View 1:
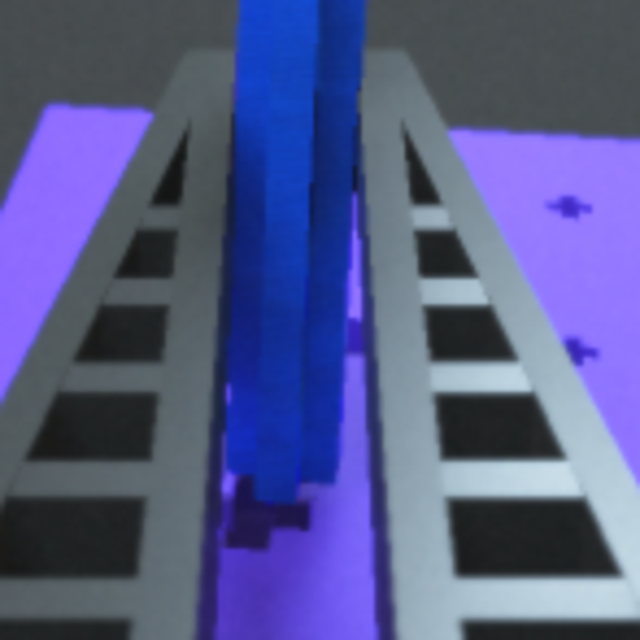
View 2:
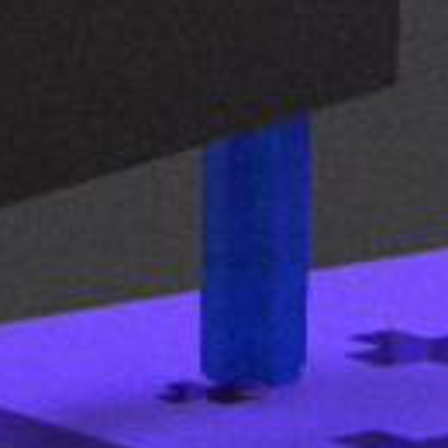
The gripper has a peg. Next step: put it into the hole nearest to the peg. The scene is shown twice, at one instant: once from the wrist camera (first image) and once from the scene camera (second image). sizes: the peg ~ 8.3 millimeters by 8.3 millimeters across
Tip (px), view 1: [283, 472]
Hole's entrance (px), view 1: [251, 510]
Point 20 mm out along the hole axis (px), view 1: [253, 278]
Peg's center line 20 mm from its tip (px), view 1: [292, 247]
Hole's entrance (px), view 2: [205, 391]
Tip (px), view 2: [253, 375]
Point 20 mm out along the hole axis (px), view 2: [210, 138]
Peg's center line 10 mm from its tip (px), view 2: [254, 251]
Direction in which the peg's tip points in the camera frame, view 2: [0.00, 0.94, 0.34]
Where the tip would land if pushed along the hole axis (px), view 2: [252, 390]
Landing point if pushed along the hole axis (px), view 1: [282, 485]

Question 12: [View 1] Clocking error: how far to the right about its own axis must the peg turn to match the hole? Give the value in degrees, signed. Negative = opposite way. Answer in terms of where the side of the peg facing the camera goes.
2

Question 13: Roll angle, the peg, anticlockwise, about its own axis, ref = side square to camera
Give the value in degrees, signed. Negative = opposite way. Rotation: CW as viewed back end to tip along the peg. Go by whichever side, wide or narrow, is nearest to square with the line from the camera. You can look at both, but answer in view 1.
-7

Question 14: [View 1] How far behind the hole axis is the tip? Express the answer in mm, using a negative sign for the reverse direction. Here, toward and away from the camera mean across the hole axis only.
3

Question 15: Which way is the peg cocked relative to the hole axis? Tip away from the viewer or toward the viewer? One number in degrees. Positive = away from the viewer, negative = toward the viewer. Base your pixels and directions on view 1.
2

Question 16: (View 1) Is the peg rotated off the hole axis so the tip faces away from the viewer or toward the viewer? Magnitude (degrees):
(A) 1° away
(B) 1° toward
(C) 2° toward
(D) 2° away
D

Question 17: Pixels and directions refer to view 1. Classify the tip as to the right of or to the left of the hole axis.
Right

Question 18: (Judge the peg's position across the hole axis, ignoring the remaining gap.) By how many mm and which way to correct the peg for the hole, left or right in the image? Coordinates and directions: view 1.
2 mm left

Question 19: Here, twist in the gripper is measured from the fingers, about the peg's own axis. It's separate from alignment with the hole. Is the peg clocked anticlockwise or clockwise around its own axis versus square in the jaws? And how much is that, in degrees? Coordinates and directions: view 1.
8° clockwise
